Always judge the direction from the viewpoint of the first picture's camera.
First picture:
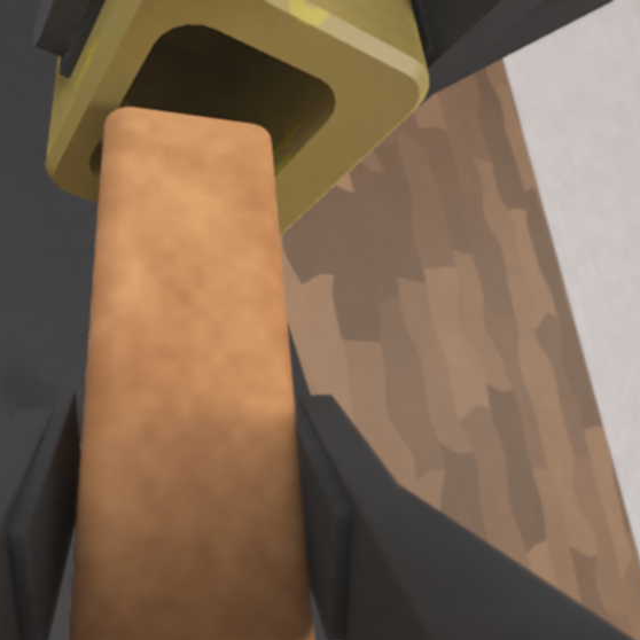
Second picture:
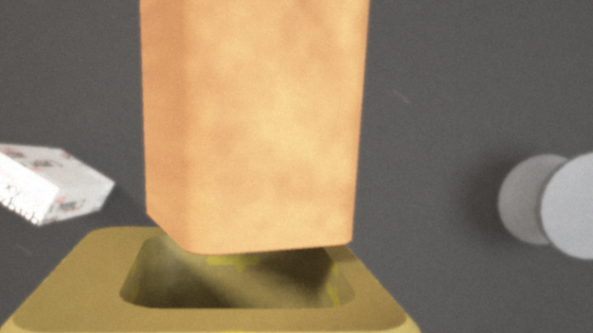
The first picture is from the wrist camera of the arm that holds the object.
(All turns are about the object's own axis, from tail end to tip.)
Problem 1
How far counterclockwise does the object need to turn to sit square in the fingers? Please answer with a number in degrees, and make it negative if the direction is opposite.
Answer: 10
